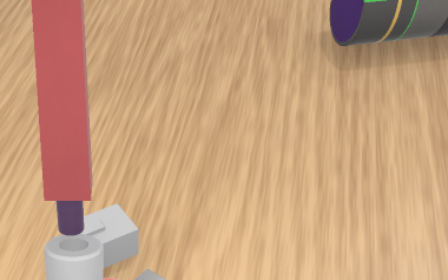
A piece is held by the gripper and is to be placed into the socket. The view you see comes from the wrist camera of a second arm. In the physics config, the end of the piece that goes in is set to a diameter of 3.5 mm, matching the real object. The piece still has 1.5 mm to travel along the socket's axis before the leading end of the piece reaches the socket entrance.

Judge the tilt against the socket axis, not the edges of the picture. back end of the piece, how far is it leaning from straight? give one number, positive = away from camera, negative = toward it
-5°
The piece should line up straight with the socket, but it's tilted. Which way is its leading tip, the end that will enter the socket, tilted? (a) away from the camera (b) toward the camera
a
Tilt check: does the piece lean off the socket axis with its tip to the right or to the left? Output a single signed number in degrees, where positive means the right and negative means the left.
1
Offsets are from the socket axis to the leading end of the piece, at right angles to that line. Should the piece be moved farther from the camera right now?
No
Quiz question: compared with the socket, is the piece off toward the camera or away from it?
Away from it
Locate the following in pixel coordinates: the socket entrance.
(73, 244)
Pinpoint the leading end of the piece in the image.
(71, 229)
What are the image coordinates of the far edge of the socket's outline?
(73, 238)
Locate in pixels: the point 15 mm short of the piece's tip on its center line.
(64, 115)
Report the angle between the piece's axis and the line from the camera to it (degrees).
61°
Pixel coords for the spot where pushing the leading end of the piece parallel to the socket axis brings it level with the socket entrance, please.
(71, 239)
